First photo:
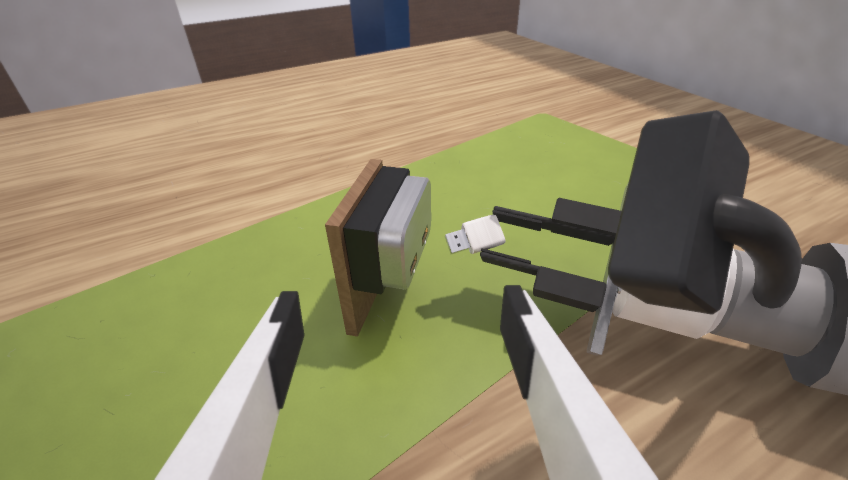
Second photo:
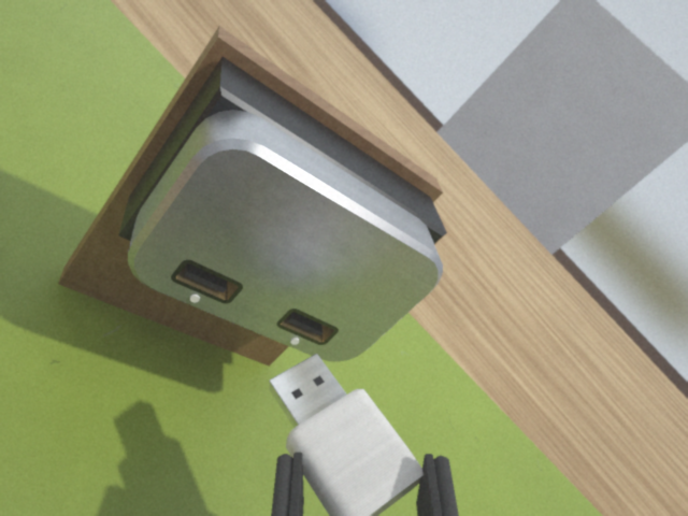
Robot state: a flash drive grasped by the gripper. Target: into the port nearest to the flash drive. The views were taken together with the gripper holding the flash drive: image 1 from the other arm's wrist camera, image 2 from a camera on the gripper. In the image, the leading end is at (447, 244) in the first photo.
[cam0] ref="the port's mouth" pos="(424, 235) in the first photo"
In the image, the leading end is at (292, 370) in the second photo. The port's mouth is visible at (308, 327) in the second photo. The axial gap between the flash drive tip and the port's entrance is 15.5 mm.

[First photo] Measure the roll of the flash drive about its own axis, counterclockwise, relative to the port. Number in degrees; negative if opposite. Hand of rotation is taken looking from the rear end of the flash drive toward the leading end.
38
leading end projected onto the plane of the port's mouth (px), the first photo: (422, 241)
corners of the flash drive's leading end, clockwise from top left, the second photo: (268, 380), (316, 352), (315, 362), (268, 389)
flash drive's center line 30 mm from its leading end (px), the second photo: (377, 492)
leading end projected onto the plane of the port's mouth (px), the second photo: (288, 319)
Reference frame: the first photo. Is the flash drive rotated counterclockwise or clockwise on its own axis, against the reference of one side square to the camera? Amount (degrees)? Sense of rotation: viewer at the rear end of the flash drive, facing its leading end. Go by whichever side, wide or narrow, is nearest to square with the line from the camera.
clockwise, 12°
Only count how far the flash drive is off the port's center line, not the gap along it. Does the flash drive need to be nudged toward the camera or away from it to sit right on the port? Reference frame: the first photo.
Away from it
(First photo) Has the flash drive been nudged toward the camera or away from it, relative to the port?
Toward it
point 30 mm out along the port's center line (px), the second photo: (321, 437)
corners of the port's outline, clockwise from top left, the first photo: (427, 225), (427, 232), (422, 245), (422, 238)
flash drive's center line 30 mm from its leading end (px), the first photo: (494, 230)
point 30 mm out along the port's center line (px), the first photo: (473, 241)
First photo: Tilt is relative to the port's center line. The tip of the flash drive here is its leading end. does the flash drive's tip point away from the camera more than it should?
no
